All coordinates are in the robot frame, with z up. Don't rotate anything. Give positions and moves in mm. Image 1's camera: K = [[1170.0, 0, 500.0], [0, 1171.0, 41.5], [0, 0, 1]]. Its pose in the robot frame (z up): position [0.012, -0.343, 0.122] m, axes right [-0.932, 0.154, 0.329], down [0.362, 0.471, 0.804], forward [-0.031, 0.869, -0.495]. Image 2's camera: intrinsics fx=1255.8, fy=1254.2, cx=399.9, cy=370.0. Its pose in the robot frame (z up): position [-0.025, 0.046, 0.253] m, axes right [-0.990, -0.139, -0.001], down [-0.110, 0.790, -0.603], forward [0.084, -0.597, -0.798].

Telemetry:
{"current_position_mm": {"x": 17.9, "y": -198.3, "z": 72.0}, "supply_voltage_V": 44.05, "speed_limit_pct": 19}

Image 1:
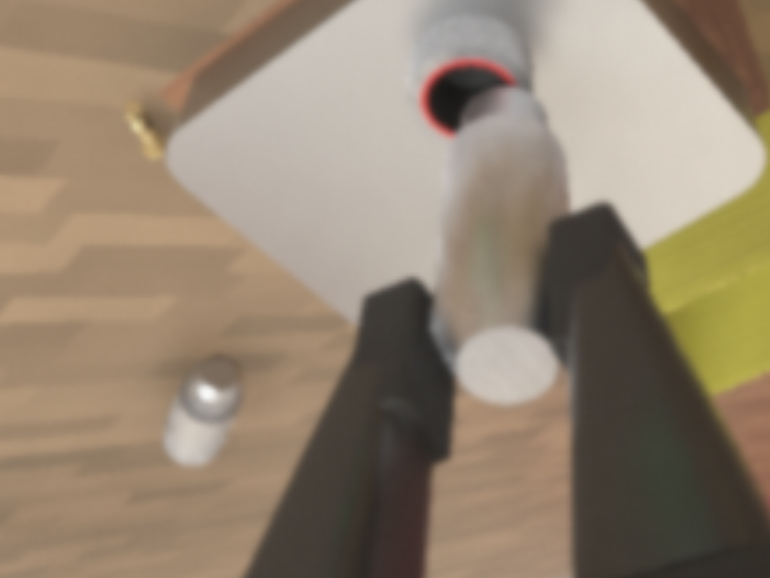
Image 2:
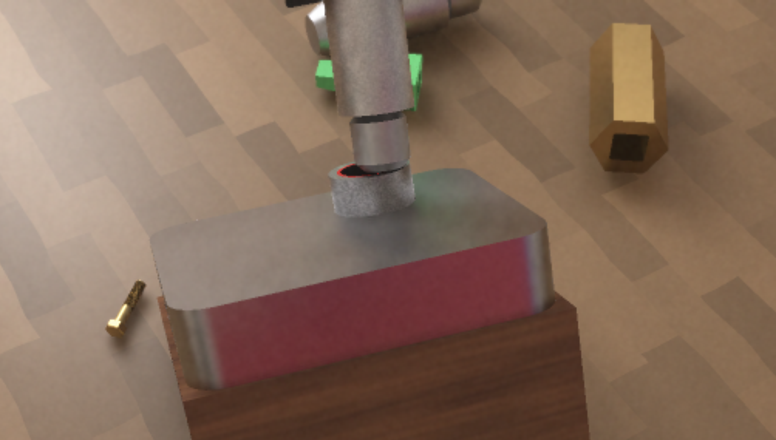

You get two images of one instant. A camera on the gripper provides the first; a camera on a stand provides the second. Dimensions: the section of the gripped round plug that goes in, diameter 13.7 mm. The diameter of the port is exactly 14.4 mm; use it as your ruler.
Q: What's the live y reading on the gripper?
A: -198.3
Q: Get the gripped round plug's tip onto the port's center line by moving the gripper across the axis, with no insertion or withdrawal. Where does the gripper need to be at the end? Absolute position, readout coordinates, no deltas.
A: {"x": 22.2, "y": -201.7, "z": 69.1}
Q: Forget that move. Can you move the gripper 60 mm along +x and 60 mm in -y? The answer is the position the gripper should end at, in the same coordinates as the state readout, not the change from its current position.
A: {"x": 77.9, "y": -258.3, "z": 72.0}
